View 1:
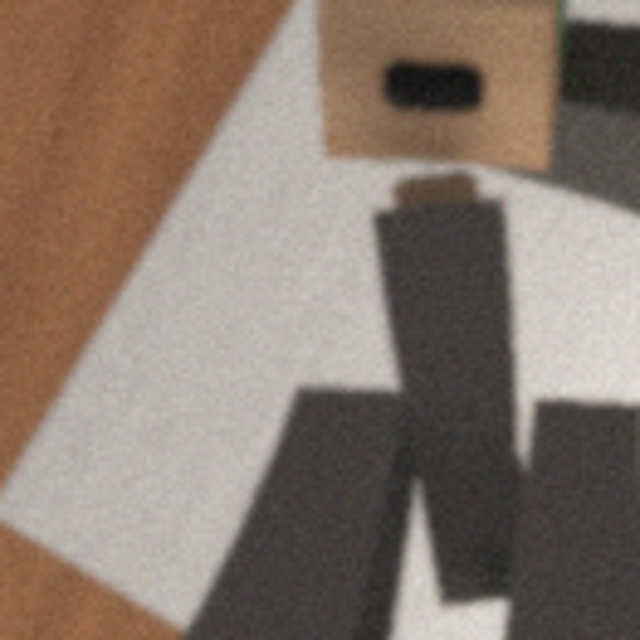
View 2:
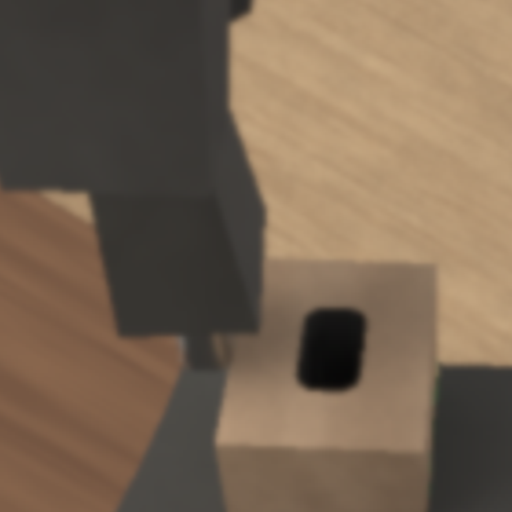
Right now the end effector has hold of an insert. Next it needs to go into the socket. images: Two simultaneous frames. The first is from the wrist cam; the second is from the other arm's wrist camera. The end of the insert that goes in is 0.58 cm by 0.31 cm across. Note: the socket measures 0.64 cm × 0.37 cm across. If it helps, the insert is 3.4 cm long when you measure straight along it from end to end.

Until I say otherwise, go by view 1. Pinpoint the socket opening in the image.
[433, 86]
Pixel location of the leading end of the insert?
[436, 189]
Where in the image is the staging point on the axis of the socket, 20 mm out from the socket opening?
[390, 277]
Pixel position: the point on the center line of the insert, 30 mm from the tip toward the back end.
[474, 519]
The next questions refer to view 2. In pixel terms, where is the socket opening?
[331, 348]
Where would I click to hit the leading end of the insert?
[211, 332]
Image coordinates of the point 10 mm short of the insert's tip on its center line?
[185, 240]
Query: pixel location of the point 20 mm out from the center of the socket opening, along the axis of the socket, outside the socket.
[311, 95]
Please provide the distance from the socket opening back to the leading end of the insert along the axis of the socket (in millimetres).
1.2 mm
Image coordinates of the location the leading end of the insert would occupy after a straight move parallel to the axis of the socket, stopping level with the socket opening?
[214, 346]
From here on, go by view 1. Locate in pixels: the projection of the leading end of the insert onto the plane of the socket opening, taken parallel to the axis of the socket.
[438, 179]
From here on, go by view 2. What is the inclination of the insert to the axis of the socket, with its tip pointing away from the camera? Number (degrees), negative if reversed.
+10
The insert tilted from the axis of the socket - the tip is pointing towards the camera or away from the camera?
Away
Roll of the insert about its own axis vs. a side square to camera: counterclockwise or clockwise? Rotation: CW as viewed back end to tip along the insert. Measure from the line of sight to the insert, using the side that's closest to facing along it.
Clockwise
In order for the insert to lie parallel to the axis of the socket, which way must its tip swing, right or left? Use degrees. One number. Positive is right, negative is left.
-3
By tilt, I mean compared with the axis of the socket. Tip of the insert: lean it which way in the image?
Left
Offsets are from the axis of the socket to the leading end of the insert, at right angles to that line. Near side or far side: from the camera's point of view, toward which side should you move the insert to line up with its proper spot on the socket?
Near side
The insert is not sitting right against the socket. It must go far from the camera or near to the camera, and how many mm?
Near to the camera, by 1.4 mm.
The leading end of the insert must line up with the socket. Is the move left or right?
Right
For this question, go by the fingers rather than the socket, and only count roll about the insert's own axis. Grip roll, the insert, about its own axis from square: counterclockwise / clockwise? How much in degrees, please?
Counterclockwise, 4°
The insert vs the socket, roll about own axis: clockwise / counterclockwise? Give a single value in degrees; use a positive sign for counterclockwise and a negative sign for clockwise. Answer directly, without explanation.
+4
